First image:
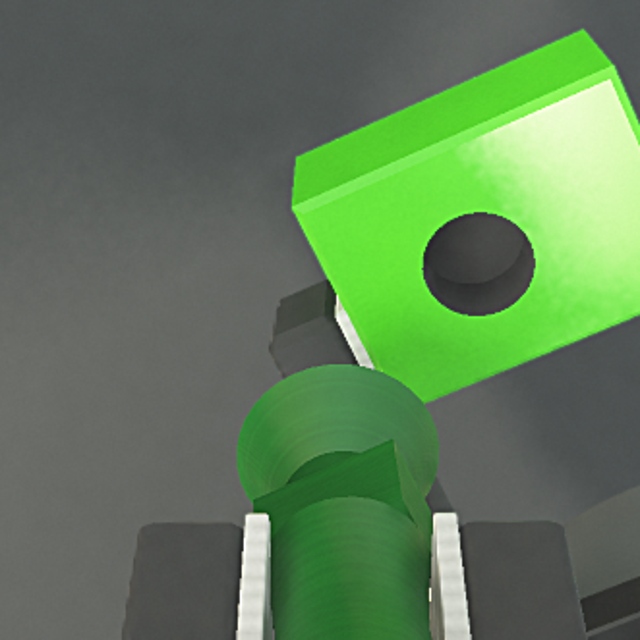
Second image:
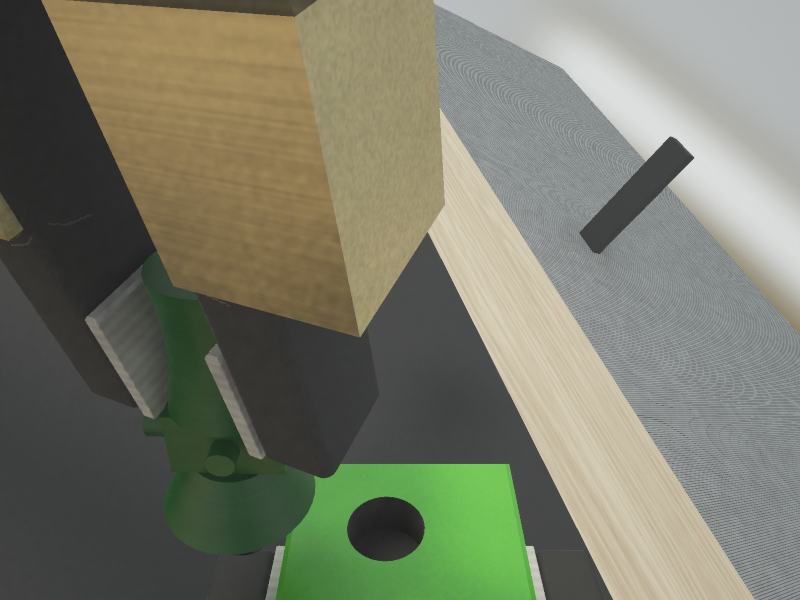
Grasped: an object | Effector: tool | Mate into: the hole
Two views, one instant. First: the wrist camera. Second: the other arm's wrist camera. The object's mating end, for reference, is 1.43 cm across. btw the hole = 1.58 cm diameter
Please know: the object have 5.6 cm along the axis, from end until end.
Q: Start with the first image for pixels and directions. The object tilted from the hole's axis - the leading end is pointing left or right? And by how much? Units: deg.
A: 3° left
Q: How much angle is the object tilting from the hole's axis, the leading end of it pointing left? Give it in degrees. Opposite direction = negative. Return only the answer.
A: 3
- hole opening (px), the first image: (478, 264)
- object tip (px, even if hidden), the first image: (334, 411)
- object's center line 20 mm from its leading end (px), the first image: (341, 501)
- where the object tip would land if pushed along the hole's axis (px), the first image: (334, 378)
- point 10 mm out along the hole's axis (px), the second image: (385, 492)
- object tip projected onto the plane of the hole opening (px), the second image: (252, 559)
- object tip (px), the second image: (246, 529)
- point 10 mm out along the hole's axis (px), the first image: (487, 297)
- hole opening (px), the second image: (385, 527)
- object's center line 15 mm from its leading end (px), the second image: (239, 472)
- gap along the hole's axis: 9 mm
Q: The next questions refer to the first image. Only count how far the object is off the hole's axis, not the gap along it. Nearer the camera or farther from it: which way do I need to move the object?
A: Nearer the camera.
